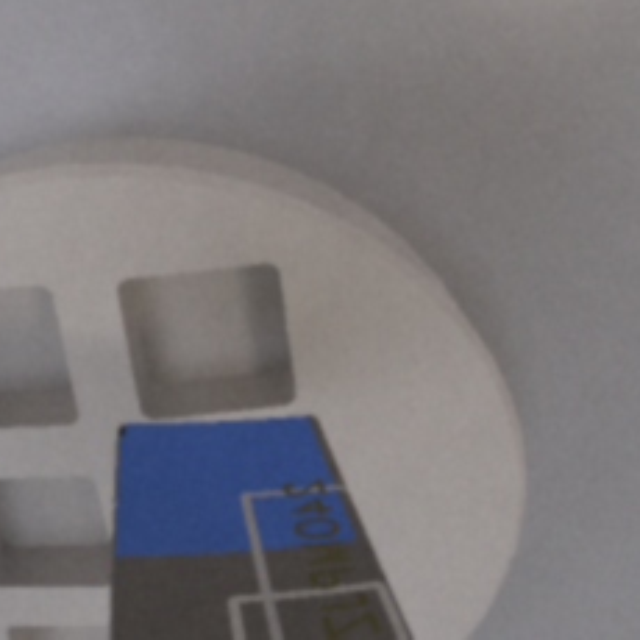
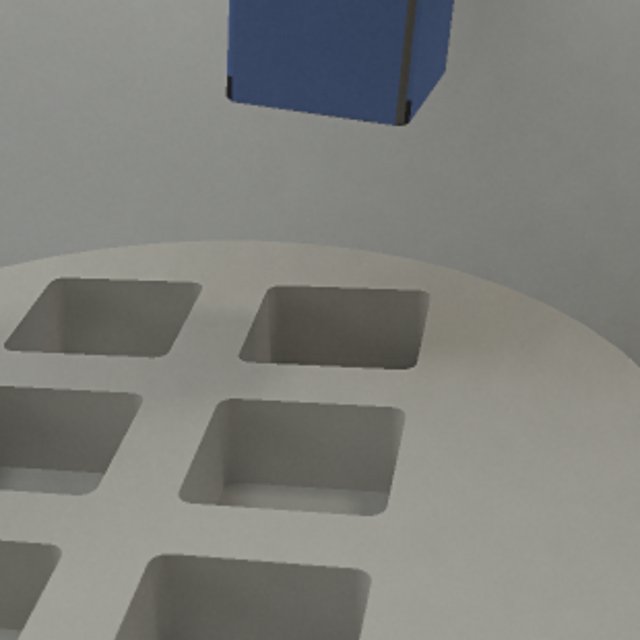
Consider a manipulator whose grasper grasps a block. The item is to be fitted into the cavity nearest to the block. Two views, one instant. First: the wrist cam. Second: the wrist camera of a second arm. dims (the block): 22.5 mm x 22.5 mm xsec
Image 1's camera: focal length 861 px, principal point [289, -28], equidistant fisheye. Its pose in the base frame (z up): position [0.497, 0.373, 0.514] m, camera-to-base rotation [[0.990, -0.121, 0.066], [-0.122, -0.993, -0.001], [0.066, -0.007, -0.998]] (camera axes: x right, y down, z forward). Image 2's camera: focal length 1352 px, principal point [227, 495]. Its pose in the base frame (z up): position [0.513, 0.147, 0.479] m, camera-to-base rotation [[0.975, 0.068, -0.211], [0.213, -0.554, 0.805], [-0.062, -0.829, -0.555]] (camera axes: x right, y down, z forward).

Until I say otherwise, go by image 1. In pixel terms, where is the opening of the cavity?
[208, 345]
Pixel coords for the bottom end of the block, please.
[221, 500]
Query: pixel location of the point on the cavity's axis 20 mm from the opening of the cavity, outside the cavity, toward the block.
[204, 406]
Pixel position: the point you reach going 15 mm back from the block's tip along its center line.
[234, 577]
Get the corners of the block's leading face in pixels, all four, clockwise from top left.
[119, 425], [315, 415], [313, 562], [133, 573]
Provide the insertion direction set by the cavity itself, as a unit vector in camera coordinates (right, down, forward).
[-0.07, 0.01, 1.00]
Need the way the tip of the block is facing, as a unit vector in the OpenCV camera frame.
[-0.16, 0.02, 0.99]
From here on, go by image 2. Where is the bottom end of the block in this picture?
[339, 86]
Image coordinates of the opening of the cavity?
[337, 324]
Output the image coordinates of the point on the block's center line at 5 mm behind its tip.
[342, 45]
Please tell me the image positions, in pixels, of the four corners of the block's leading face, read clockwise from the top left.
[227, 101], [281, 51], [443, 72], [404, 127]
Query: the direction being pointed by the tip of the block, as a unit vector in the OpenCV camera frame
[-0.03, 0.82, 0.57]
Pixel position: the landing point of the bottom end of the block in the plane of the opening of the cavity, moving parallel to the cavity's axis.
[343, 341]
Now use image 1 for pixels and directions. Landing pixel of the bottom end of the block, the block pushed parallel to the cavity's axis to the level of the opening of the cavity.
[222, 371]
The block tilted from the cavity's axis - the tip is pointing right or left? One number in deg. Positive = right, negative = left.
-5
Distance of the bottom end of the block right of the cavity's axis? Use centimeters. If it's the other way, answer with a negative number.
0.23
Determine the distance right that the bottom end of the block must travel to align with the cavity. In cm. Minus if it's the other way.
-0.23
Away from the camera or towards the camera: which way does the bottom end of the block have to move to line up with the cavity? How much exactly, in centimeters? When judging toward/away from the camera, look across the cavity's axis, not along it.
0.45 cm towards
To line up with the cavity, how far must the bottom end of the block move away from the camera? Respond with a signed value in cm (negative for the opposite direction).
-0.45
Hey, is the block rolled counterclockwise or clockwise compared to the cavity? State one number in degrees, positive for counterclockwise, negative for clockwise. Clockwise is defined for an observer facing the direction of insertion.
-7
